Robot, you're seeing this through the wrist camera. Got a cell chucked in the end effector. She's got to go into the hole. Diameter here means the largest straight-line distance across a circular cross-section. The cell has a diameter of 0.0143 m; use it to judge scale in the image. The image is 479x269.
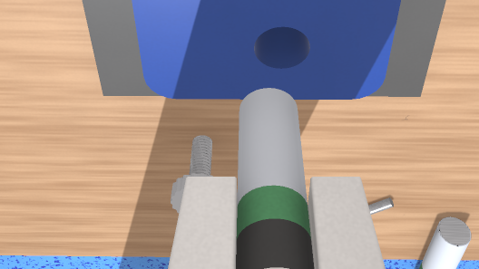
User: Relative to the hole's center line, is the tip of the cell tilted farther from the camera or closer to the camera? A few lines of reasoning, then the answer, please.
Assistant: Tip at (268, 110)
30 mm back along its center line: (272, 205)
If it were straight, that would be at (271, 217)
The difference has a component of 11.1 px closer to the camera
At about 2.78 px/mm, that's 11.1 / 2.78 = 4.0 mm
Its tail end leans asin(4.0 / 30) = 8° that way, so its tip points farther from the camera
Answer: farther

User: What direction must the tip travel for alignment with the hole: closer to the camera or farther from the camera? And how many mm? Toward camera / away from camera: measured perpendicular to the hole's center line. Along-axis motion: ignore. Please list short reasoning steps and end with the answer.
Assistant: Tip at (268, 110), hole at (282, 48)
Gap along the axis ≈ 24.9 mm
Pushed straight in, it lands at (266, 43)
Its miss has a component of 5.7 px closer to the camera
Scale that way ≈ 2.68 px/mm
Offset = 5.7 / 2.68 = 2.1 mm
Answer: farther, 2.1 mm

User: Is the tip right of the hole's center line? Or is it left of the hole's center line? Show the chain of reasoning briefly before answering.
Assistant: Tip at (268, 110), hole at (282, 48)
Gap along the axis ≈ 24.9 mm
Pushed straight in, it lands at (266, 43)
Its miss has a component of 15.4 px left
Scale that way ≈ 3.59 px/mm
Offset = 15.4 / 3.59 = 4.3 mm
Answer: left
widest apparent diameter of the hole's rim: 56 px
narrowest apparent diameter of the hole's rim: 41 px
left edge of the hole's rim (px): (254, 49)
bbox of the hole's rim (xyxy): [254, 27, 309, 68]
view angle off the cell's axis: 40 deg
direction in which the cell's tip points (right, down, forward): [0.00, -0.53, 0.85]
